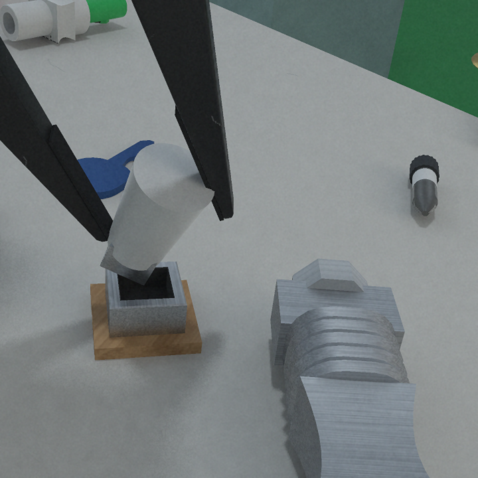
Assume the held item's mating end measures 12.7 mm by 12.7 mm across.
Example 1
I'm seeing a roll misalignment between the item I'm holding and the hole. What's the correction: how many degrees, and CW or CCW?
18° CCW
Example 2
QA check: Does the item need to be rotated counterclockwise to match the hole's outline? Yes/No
Yes
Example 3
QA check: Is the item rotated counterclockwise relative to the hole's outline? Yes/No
No
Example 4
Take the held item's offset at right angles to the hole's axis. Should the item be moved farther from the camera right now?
No
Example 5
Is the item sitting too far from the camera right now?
Yes
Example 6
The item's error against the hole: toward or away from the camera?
Away
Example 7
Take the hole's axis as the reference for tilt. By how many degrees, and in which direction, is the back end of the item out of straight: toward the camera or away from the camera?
19°, toward the camera
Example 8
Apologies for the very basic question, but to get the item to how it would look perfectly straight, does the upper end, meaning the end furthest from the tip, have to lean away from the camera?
Yes
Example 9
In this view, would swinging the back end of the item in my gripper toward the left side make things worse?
No
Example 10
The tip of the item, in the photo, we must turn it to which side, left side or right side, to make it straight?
right
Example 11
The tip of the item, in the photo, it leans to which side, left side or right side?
left
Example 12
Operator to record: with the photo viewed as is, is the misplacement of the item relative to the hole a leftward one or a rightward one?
Leftward
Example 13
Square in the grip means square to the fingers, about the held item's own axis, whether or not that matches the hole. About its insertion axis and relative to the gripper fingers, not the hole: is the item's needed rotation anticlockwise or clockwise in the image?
anticlockwise
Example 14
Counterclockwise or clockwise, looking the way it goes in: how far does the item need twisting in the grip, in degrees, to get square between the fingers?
counterclockwise, 12 degrees
